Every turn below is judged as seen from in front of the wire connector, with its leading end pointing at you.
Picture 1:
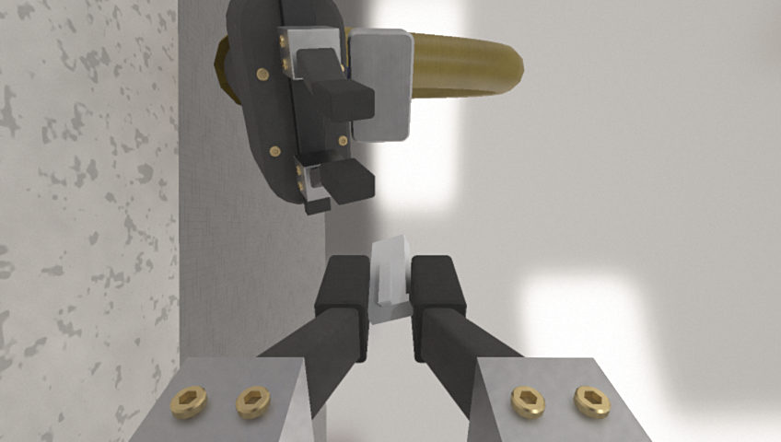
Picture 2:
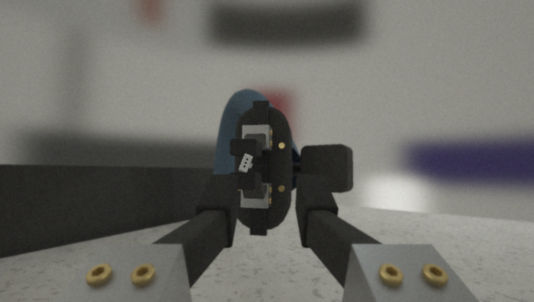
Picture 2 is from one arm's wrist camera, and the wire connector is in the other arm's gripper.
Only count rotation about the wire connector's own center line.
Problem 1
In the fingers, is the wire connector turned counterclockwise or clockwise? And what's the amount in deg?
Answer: Clockwise, 21°
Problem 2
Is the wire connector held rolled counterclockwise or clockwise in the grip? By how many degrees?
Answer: Clockwise, 21°
